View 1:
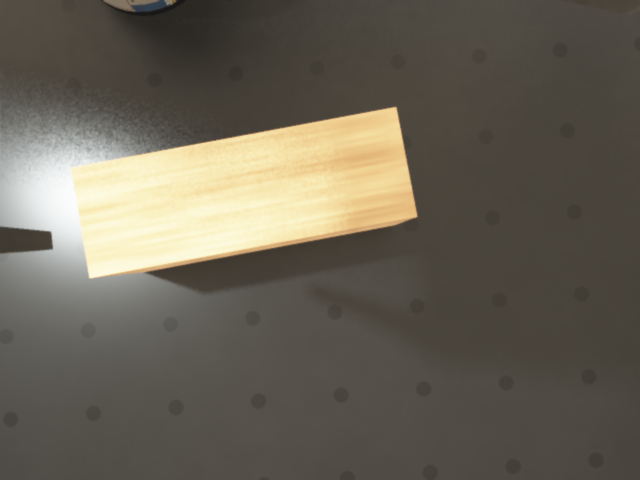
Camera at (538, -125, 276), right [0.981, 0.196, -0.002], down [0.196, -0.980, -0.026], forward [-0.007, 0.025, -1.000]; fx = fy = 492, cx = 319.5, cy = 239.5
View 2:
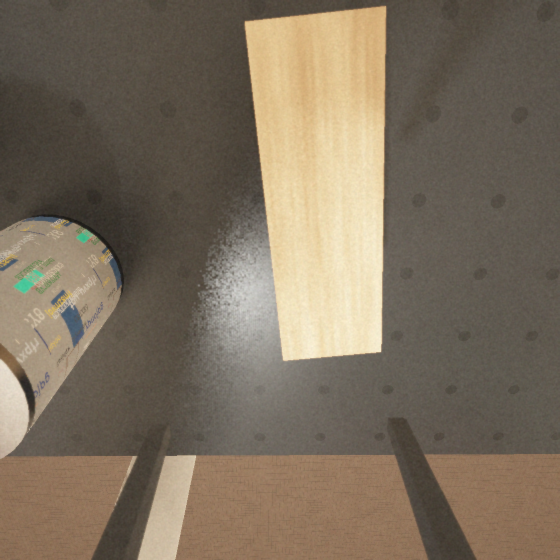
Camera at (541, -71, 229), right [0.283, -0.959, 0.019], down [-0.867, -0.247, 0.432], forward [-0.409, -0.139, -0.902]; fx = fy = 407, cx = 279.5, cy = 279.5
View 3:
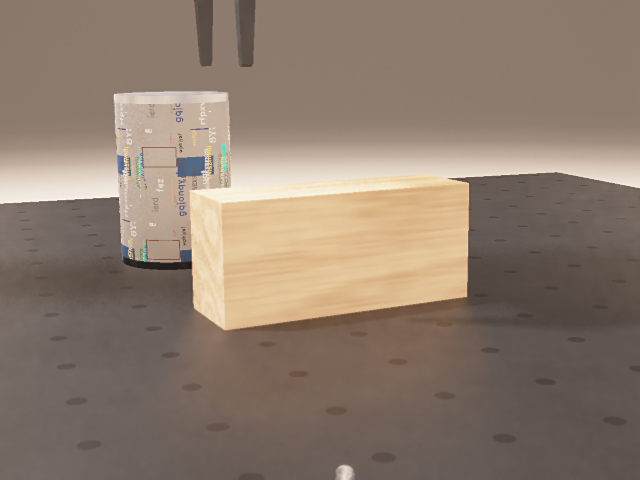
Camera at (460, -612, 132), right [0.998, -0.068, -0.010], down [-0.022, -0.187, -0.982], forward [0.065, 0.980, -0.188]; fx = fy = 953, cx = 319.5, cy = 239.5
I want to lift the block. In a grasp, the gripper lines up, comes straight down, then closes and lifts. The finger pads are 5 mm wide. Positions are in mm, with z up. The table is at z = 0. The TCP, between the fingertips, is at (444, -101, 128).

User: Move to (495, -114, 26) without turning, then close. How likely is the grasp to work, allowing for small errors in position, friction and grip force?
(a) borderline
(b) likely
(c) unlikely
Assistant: b

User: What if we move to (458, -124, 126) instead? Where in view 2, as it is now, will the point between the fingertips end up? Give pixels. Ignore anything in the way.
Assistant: (357, 404)

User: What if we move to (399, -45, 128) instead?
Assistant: (92, 485)
